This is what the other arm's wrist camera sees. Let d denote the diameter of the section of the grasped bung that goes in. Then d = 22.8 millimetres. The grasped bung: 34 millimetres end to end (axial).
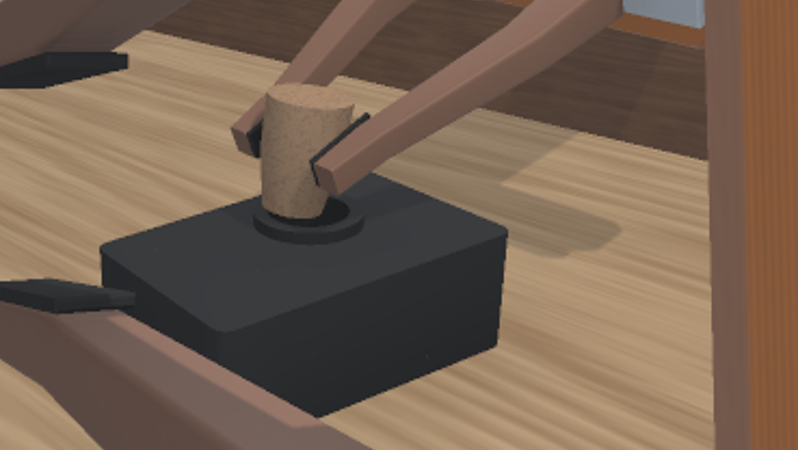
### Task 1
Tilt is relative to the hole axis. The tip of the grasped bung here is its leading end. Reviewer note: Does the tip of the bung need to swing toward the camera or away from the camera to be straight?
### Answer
The tip needs to swing 3° away from the camera.

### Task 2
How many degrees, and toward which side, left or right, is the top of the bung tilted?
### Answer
8 degrees, right

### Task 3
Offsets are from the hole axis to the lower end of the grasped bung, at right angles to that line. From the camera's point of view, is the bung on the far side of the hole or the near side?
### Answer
The near side

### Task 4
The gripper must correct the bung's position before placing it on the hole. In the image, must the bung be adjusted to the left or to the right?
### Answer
To the right
